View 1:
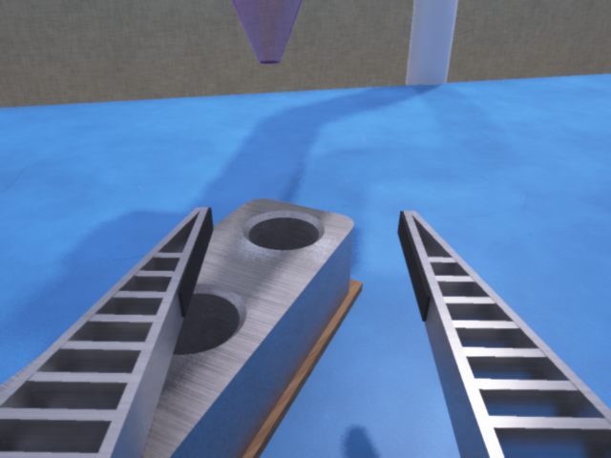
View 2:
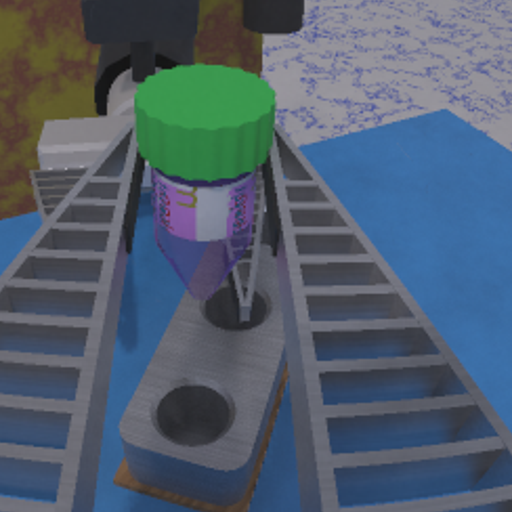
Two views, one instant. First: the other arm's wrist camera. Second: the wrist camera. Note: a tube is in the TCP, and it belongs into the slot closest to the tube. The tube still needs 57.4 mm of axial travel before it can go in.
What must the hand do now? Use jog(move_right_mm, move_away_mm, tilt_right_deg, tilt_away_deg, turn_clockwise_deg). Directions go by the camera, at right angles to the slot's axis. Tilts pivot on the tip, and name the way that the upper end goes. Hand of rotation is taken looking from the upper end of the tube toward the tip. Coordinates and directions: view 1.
jog(3.8, 1.0, 1, -1, 0)
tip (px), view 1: x=269, y=62
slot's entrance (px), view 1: x=283, y=228
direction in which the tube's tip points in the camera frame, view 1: [0.00, 0.89, 0.46]
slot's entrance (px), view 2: x=192, y=410
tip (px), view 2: x=201, y=292
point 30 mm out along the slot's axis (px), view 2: x=190, y=358
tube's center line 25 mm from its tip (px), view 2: x=203, y=223
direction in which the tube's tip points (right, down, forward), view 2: [-0.01, 0.84, 0.54]
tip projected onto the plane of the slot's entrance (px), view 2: x=203, y=406
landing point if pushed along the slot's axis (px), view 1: x=273, y=230

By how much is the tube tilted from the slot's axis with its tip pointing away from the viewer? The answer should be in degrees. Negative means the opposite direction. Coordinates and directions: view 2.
1
